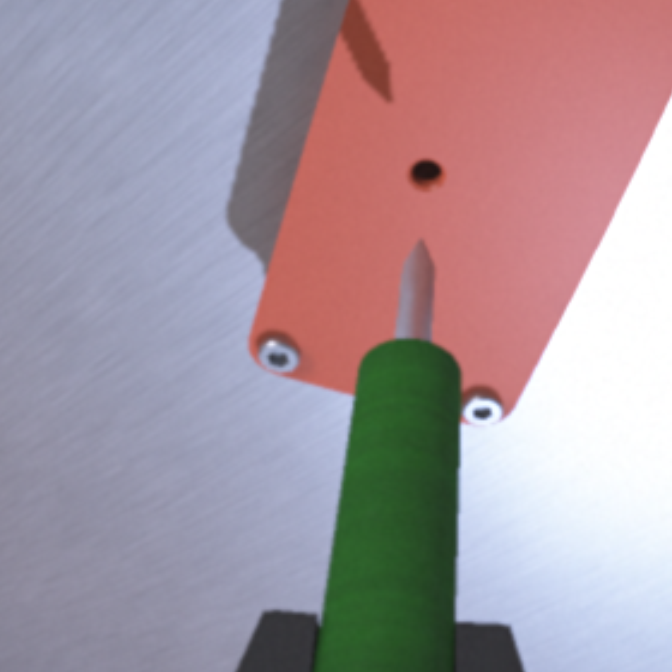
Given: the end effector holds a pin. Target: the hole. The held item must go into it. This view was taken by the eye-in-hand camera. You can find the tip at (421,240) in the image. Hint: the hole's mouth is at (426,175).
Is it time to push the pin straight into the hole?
Yes. It's lined up and straight, so push it straight in.
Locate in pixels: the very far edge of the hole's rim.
(425,188)
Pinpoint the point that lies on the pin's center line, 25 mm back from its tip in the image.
(410,375)
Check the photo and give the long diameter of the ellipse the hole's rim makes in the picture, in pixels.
32
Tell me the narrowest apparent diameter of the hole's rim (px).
27
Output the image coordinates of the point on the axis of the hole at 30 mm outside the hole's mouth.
(415,312)
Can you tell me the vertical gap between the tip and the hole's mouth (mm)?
15.7
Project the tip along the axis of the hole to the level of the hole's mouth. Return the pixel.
(426,175)
